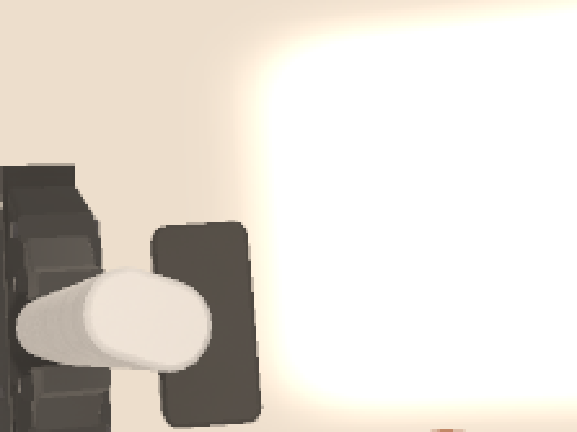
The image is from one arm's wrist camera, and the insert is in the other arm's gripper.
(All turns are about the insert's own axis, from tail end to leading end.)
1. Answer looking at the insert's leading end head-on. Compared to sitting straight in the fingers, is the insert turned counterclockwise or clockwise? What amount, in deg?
21° clockwise
